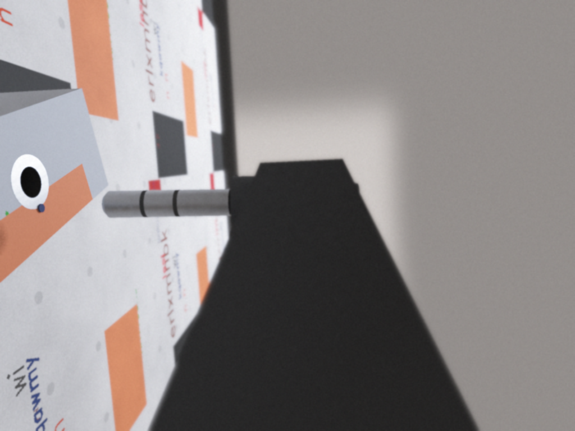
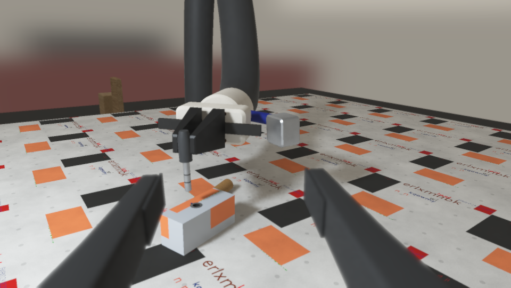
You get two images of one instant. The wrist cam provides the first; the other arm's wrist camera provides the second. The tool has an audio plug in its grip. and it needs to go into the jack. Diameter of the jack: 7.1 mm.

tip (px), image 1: (106, 204)
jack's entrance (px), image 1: (31, 182)
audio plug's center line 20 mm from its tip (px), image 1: (191, 203)
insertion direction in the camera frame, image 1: [-1.00, 0.04, 0.05]
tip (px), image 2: (188, 190)
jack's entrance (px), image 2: (196, 205)
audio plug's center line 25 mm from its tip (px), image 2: (186, 165)
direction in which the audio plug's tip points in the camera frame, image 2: [0.02, 0.96, 0.28]
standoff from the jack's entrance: 14.0 mm
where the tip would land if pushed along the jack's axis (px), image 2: (188, 204)
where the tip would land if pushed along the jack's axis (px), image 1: (48, 207)
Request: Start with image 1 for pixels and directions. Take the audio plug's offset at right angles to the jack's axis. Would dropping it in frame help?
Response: No
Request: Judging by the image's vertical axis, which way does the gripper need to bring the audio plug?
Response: Up
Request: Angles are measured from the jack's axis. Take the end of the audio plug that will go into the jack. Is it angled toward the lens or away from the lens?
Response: Toward the lens
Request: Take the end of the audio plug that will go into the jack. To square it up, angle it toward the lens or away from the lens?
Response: Away from the lens
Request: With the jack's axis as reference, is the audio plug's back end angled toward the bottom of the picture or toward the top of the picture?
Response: down
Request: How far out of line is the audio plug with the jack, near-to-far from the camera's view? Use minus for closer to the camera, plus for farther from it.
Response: +5.2 mm
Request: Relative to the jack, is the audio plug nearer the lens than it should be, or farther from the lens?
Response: Farther
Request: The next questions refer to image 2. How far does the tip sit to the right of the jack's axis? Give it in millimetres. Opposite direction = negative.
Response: -7.1
